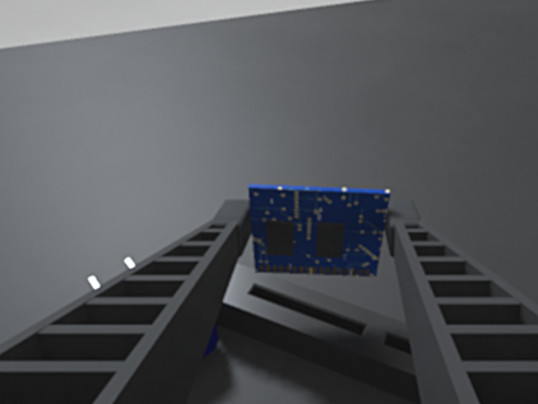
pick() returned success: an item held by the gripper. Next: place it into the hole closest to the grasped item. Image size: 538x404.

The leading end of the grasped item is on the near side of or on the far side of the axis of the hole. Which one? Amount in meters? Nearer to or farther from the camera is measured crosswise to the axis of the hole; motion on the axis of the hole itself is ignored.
far side, 0.0037 m
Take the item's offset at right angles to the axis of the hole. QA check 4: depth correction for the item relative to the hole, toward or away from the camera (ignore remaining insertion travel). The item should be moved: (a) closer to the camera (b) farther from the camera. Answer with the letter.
a
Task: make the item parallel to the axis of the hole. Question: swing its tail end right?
no
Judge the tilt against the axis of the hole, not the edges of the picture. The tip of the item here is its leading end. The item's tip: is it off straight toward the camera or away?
Away, by 3°.
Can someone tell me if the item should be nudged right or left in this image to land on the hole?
It should be nudged left.
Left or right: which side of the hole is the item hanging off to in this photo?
right
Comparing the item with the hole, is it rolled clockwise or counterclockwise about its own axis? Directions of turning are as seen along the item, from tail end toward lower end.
counterclockwise
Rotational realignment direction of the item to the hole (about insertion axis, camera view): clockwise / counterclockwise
clockwise
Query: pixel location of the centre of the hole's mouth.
(306, 308)
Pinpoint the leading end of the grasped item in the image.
(316, 272)
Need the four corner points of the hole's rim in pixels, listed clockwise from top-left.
(254, 284), (365, 325), (361, 334), (249, 293)
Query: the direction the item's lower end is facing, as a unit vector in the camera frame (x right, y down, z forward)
[-0.06, 0.74, 0.67]
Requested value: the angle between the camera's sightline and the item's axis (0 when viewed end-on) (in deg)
37 degrees
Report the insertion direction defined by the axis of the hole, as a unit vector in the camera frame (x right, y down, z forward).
[-0.02, 0.77, 0.64]
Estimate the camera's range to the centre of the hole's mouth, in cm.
17.2 cm
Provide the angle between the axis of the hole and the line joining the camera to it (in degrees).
36 degrees
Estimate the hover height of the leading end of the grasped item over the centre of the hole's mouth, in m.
0.0128 m
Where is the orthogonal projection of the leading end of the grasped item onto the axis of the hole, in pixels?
(305, 283)
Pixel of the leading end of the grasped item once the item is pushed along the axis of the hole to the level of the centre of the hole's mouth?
(316, 298)
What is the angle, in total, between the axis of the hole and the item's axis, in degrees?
3 degrees
